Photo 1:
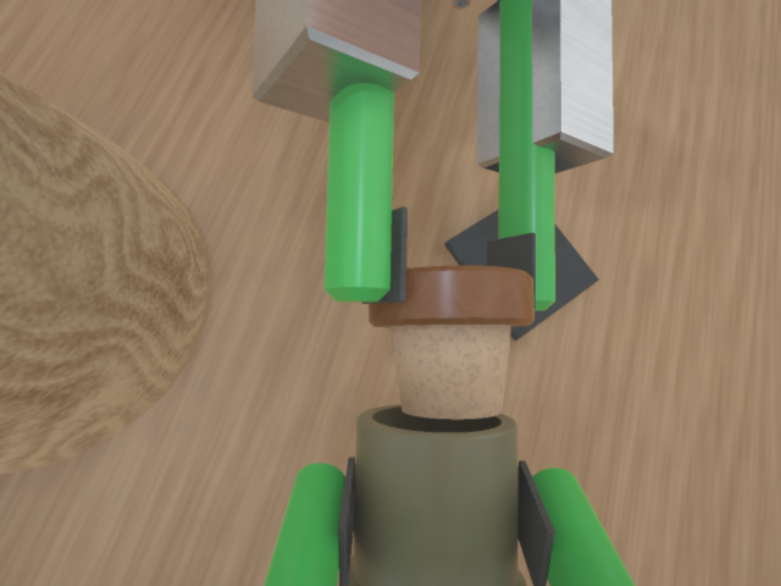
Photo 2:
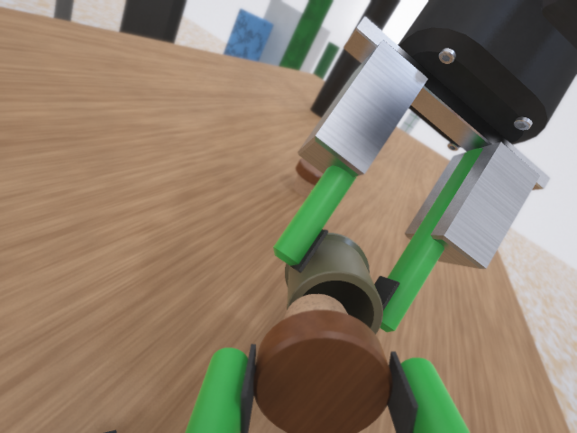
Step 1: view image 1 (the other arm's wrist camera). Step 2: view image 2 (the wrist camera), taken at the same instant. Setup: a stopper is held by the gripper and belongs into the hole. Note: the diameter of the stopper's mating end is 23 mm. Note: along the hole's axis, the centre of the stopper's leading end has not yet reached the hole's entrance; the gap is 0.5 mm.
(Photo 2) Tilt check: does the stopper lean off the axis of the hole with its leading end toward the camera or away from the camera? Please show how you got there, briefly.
Leading end at (316, 321)
20 mm back along its center line: (320, 371)
If it were straight, that would be at (320, 369)
The difference has a component of 2.6 px away from the camera
At about 3.37 px/mm, that's 2.6 / 3.37 = 0.8 mm
Its rear end leans asin(0.8 / 20) = 2° that way, so its leading end points toward the camera
Answer: toward
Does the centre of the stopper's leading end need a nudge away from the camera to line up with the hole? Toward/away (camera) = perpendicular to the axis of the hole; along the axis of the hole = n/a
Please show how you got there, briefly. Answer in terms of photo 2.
Photo 2: leading end at (316, 321), hole at (334, 315)
Photo 1: leading end at (451, 410), hole at (436, 417)
Let g be the gap along the axis, d the offset away from photo 2's camera, and s the offset to the right in photo 2
s ≈ -5.8 mm
In photo 2 it looks 0.8 mm out along the axis: 0.55 g + 0.83 d + 0.04 s = 0.8
In photo 1 it looks 1.5 mm out along the axis: 0.98 g + 0.12 d - 0.15 s = 1.5
Solving: g = 0.5 mm, d = 0.9 mm
Answer: no
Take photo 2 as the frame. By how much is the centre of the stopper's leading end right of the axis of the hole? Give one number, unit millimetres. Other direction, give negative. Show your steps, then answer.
Leading end at (316, 321), hole at (334, 315)
Gap along the axis ≈ 0.5 mm
Pushed straight in, it lands at (316, 320)
Its miss has a component of 19.1 px left
Scale that way ≈ 3.3 px/mm
Offset = 19.1 / 3.3 = 5.8 mm
Answer: -5.8
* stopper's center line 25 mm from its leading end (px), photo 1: (448, 283)
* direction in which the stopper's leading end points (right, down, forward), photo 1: [0.01, 1.00, -0.10]
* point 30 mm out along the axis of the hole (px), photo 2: (349, 394)
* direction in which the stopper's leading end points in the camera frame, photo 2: [0.02, -0.33, 0.95]
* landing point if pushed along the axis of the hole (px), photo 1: (451, 412)
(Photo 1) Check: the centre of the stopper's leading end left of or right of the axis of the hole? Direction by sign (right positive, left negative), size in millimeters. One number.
+2.8
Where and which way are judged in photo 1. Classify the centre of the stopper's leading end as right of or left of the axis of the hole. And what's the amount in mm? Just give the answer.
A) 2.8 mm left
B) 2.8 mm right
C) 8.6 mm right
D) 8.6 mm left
B
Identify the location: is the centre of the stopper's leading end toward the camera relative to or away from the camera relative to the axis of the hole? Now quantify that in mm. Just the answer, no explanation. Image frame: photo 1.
away, 5.1 mm
